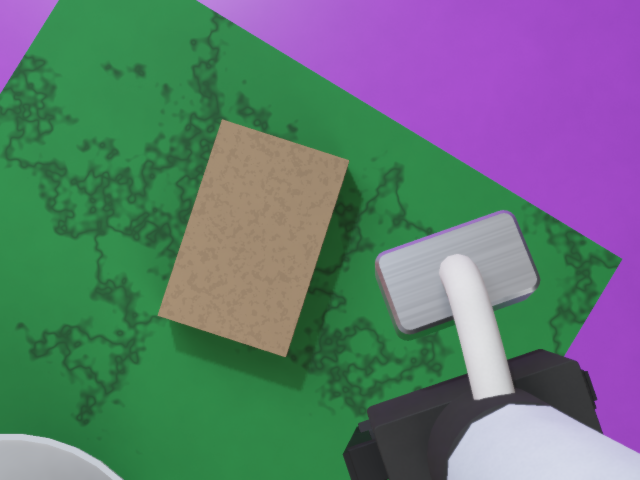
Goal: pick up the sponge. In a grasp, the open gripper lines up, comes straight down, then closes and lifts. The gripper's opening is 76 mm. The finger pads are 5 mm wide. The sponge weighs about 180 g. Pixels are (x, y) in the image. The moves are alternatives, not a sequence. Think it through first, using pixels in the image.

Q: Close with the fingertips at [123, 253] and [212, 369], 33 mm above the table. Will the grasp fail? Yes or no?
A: Way in: clear.
Between the pads: nothing. They close 3 mm short of it.
Answer: Yes

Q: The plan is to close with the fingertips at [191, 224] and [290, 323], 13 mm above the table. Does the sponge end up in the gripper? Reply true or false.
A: Way in: a finger hits the sponge at [285, 331].
Answer: false
